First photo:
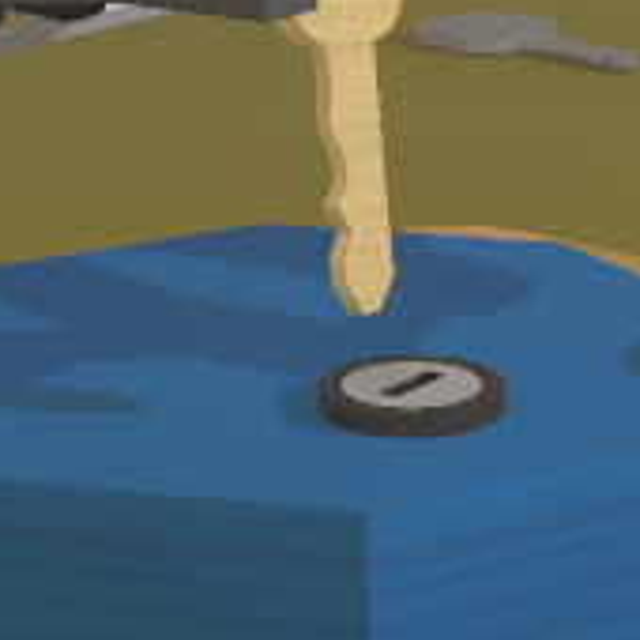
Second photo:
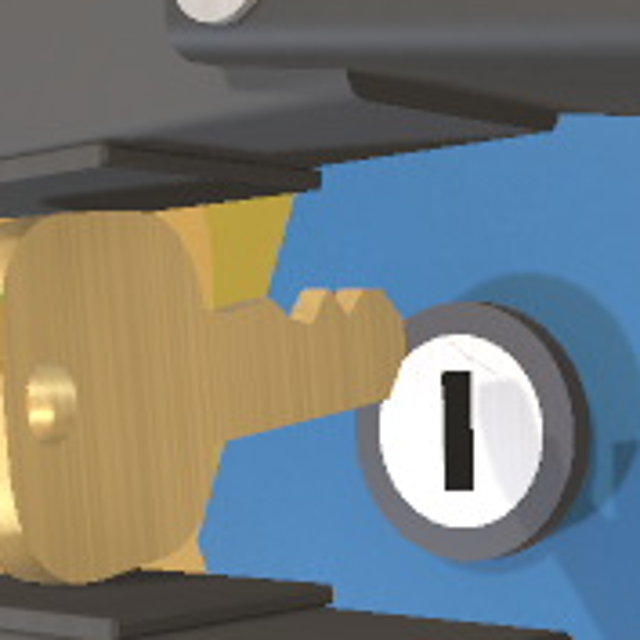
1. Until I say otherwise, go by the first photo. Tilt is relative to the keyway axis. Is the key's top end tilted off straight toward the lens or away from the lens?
Away from the lens, 10 degrees.
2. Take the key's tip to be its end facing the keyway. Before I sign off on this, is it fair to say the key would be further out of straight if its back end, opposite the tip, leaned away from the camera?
Yes
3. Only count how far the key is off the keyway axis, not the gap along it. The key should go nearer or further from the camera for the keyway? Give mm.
Further, 5.0 mm.
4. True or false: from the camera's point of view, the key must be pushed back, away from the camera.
True
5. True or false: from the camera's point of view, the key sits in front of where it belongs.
True
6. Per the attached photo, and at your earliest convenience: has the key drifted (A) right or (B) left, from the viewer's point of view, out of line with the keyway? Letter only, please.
B
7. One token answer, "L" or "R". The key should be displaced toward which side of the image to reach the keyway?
R
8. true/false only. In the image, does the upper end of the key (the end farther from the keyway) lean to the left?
true
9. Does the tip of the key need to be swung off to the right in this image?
No.
